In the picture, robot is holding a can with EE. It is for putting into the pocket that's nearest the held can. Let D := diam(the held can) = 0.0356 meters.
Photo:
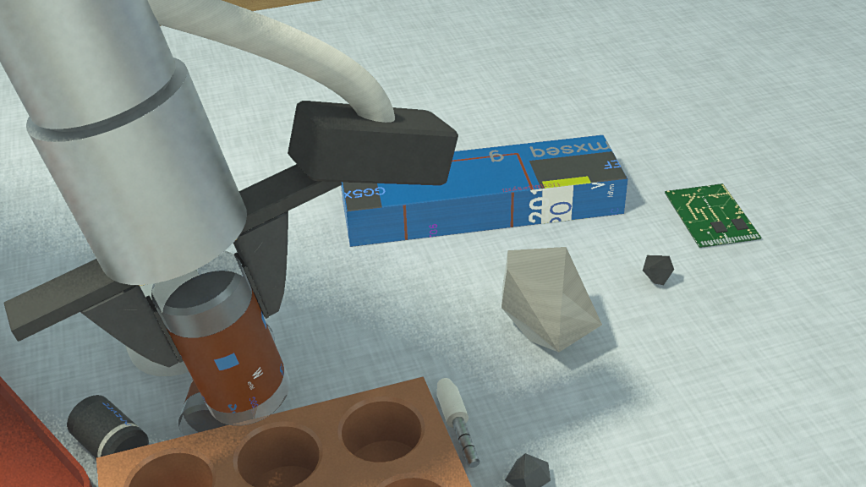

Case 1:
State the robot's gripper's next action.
Tilt the can's rear end 9° right, pivoting on its leading end. Shift the can 6.9 mm right and 0.5 mm away from the camera. Then slide it straight in.
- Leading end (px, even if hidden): (250, 394)
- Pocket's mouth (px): (278, 455)
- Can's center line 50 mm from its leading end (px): (212, 314)
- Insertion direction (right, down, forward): [0.03, 0.79, 0.62]
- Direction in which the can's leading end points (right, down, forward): [0.18, 0.73, 0.66]
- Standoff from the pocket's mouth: 42.1 mm
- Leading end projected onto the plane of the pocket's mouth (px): (263, 459)
